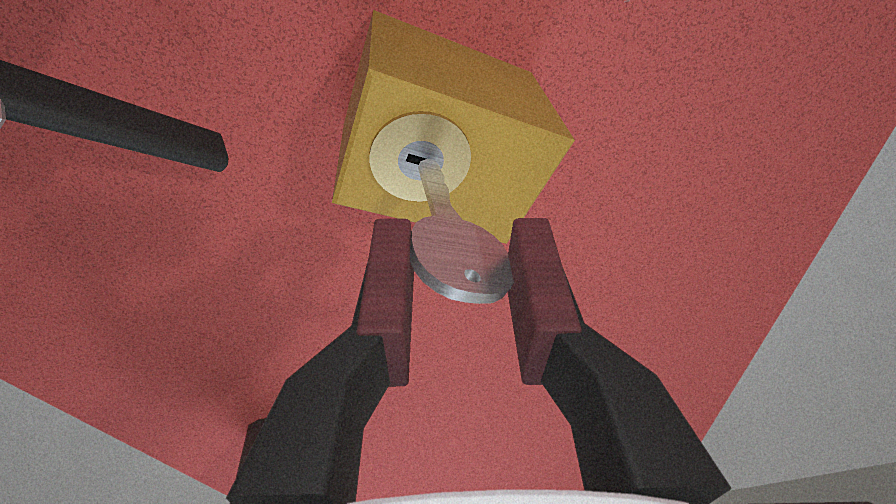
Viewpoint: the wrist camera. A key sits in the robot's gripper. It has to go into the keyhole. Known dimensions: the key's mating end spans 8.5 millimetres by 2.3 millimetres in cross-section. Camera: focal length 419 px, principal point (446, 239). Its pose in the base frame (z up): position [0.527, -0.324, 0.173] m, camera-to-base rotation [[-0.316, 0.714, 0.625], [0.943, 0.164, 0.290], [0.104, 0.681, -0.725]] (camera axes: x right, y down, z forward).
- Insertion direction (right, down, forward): [-0.10, -0.68, 0.73]

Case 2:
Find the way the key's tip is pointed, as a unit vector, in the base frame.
[0.04, -0.10, -0.99]

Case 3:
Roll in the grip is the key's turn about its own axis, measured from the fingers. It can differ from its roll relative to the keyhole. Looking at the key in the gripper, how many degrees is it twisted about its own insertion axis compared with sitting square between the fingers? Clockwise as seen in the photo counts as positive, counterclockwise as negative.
21°

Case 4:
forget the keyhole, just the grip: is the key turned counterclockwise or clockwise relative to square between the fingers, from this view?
clockwise

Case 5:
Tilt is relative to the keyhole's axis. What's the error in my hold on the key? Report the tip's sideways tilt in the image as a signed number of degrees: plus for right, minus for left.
-6°

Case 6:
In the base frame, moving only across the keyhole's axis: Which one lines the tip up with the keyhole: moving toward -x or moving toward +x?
+x

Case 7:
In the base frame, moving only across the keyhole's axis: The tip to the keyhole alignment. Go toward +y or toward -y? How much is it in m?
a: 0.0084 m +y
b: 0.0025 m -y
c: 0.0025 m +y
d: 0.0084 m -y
b
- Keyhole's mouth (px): (420, 161)
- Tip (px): (430, 162)
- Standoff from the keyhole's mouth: 0.0017 m
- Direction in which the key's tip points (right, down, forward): [-0.21, -0.66, 0.72]
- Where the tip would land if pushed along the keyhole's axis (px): (429, 159)

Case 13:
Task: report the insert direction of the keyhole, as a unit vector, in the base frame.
[0.00, 0.00, -1.00]
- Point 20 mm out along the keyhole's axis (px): (425, 200)

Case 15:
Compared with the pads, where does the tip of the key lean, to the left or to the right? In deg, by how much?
Left, 11°
